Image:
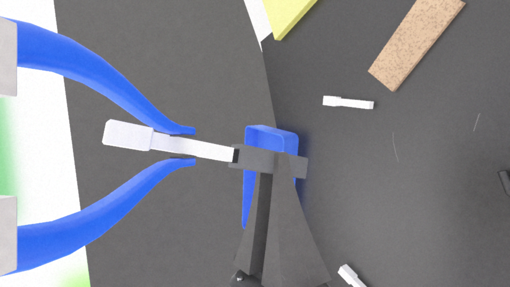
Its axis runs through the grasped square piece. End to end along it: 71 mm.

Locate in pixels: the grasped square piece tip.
(229,154)
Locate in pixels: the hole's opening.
(235,155)
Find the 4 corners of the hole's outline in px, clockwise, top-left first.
(232,148), (239,148), (237,163), (230,162)
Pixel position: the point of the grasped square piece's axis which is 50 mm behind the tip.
(148,139)
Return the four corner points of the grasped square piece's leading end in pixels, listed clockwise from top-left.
(227,148), (234,147), (231,161), (225,161)
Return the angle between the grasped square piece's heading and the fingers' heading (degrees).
45°
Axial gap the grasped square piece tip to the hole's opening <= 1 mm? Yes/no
no
